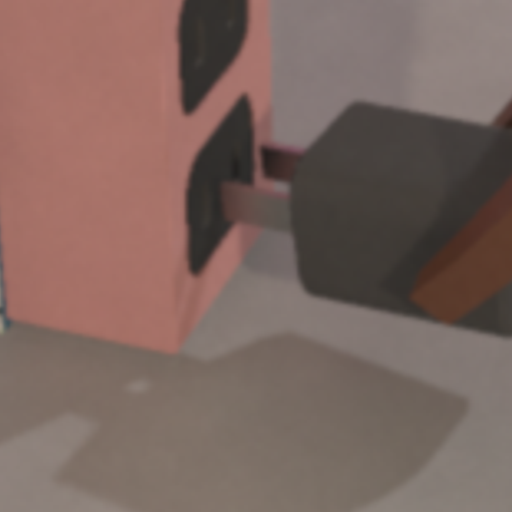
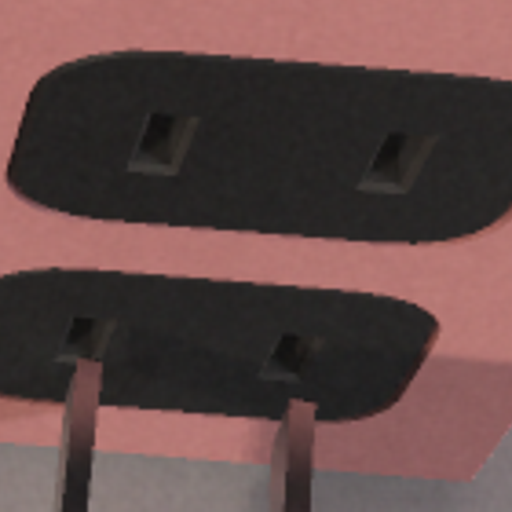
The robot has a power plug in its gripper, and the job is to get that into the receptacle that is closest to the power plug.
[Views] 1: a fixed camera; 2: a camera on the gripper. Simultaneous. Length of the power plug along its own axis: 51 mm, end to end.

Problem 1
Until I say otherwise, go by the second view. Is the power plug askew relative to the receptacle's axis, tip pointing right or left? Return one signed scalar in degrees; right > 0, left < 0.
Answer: +6
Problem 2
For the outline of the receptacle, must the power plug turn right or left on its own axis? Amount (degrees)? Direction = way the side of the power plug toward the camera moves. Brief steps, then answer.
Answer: Across its tip, its midline runs from x=71, y=375 to x=306, y=420
Matched to the receptacle, that would run from x=71, y=374 to x=306, y=421
So it's rolled about 1° left
So: 1° right
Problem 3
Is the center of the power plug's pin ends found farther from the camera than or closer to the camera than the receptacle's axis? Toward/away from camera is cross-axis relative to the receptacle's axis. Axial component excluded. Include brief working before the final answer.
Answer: The second view: tip at x=188, y=397, receptacle at x=187, y=350
The first view: tip at x=242, y=179, receptacle at x=221, y=184
Let g be the gap along the axis, d the offset away from the second view's camera, and s the offset to the right in the second view
s ≈ -0.1 mm
In the second view it looks 2.8 mm out along the axis: 0.93 g + 0.36 d = 2.8
In the first view it looks -1.5 mm across the axis (down is positive): 0.7 d - 0.71 s = -1.5
Solving: g = 3.9 mm, d = -2.2 mm
So: closer
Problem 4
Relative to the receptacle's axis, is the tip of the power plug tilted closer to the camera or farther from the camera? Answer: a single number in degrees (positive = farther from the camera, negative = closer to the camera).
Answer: +6
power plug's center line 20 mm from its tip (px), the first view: x=356, y=202
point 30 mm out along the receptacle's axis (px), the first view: x=401, y=221
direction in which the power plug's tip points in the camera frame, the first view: [-0.92, -0.20, 0.33]
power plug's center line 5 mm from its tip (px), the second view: x=182, y=476
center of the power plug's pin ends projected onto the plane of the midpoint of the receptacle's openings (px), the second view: x=186, y=336
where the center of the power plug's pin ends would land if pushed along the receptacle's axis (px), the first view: x=219, y=174
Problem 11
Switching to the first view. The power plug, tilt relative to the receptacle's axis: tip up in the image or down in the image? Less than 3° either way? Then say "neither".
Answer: neither
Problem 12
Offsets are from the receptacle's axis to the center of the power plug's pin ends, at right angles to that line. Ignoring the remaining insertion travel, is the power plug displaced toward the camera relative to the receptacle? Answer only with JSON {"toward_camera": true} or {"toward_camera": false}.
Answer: {"toward_camera": true}
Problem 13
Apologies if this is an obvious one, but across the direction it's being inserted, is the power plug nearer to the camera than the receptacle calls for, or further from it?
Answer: nearer
